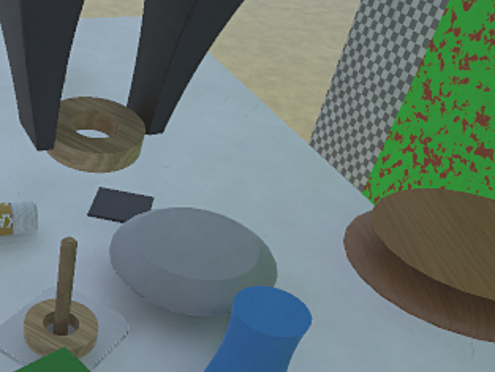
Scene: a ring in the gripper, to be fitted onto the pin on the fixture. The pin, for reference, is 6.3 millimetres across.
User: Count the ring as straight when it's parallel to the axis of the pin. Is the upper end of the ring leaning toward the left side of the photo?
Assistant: No
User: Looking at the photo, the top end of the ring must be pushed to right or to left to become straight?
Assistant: left
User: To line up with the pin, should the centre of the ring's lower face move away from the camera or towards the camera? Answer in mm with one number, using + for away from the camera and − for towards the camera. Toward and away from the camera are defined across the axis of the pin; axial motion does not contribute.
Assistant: 10
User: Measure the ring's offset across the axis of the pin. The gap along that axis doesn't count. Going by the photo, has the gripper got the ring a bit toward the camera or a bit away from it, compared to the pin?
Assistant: A bit toward the camera, 10 mm.
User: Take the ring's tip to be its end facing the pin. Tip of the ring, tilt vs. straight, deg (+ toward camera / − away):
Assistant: -6°
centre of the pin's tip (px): [69, 239]
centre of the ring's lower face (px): [90, 143]
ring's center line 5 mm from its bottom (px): [93, 129]
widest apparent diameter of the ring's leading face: 100 px
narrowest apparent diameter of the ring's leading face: 56 px
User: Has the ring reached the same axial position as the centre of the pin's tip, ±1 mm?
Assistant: no
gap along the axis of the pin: 44 mm
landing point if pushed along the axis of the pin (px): [78, 256]
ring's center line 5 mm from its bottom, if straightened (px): [92, 128]
